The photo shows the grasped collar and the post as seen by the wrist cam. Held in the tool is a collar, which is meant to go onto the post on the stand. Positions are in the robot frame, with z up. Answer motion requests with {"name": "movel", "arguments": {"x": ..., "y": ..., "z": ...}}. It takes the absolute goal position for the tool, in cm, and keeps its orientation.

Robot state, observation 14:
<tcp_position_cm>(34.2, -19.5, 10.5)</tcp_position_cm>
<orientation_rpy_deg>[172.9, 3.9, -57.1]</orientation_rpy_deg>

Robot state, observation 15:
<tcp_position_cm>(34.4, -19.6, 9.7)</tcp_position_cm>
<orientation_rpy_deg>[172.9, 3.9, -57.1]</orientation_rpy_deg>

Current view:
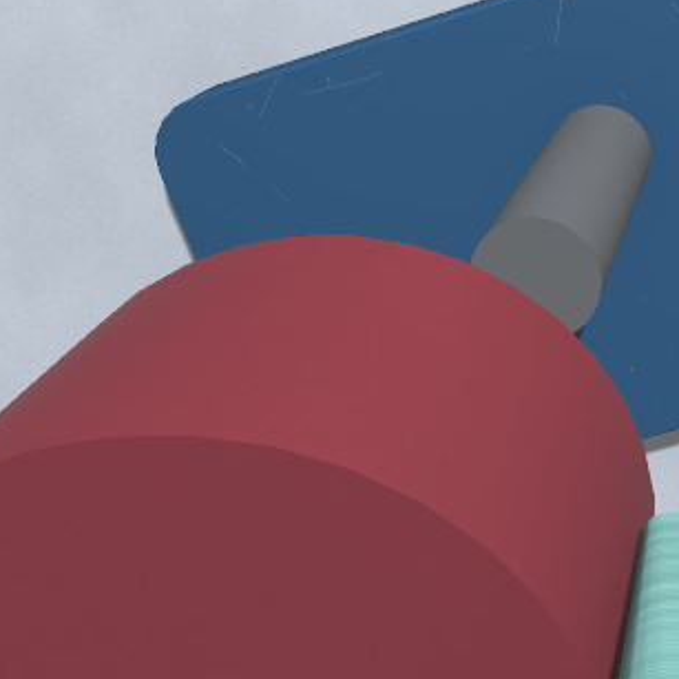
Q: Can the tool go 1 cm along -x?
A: {"name": "movel", "arguments": {"x": 33.4, "y": -19.6, "z": 9.7}}
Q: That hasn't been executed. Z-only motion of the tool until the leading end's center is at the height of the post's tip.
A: {"name": "movel", "arguments": {"x": 34.4, "y": -19.6, "z": 5.4}}
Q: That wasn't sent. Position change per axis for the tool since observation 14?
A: (0.2, -0.1, -0.8)
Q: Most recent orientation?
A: [172.9, 3.9, -57.1]
